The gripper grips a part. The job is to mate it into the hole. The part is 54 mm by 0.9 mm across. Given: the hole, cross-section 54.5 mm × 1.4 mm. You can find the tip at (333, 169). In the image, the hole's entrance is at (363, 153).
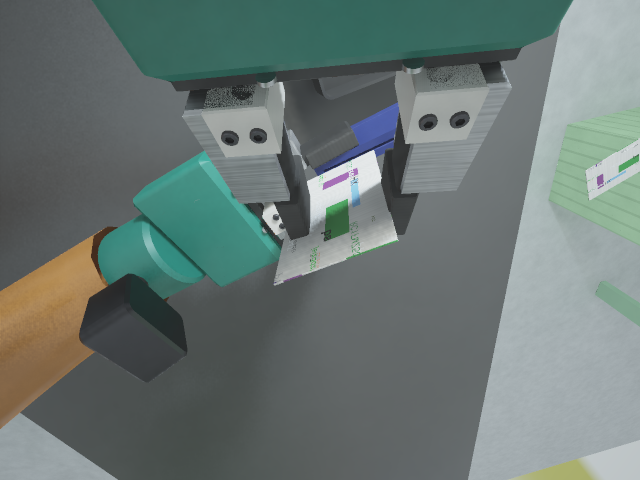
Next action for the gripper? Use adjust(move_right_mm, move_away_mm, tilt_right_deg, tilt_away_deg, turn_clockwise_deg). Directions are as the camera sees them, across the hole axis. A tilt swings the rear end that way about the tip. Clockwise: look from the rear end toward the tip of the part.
adjust(19.1, -7.3, 0, 0, 0)
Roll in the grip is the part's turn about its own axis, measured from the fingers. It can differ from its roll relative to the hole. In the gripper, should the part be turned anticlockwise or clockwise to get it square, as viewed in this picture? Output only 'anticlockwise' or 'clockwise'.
clockwise
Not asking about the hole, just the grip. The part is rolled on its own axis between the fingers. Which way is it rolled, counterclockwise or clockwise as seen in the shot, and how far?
Counterclockwise, 23°
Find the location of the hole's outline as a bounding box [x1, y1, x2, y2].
[324, 132, 405, 172]
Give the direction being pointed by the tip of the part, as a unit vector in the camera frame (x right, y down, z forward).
[0.04, -0.61, 0.80]
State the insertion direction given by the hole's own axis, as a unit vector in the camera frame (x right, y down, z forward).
[0.04, -0.61, 0.80]
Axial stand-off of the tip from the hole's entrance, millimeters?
2.7 mm
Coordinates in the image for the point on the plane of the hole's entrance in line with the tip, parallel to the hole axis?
(333, 167)
